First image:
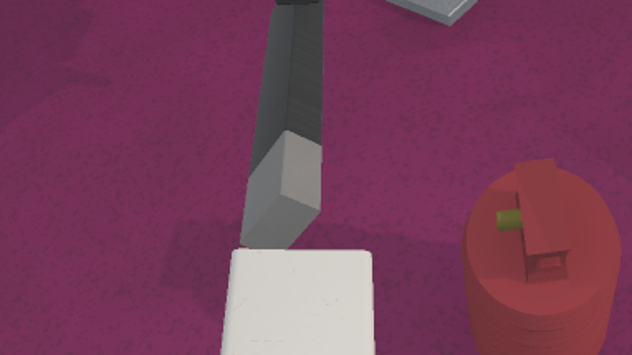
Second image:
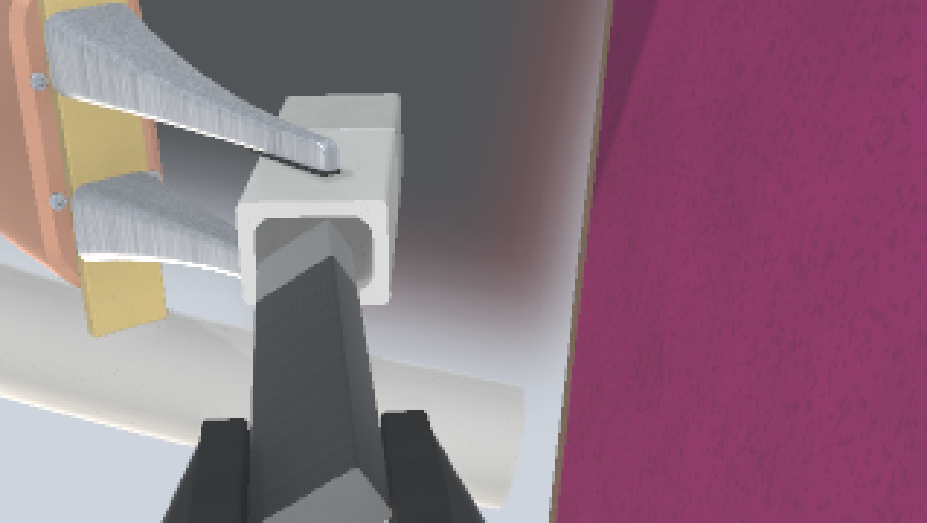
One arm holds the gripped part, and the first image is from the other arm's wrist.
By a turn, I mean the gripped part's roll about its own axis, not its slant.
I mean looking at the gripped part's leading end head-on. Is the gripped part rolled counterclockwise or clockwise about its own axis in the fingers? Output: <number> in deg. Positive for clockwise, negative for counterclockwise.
31
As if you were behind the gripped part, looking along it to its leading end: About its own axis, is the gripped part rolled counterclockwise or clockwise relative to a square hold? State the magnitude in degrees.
Counterclockwise, 31°
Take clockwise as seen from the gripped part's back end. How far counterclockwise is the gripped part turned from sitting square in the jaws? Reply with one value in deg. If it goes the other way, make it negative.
31
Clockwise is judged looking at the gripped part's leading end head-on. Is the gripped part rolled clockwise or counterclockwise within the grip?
Clockwise
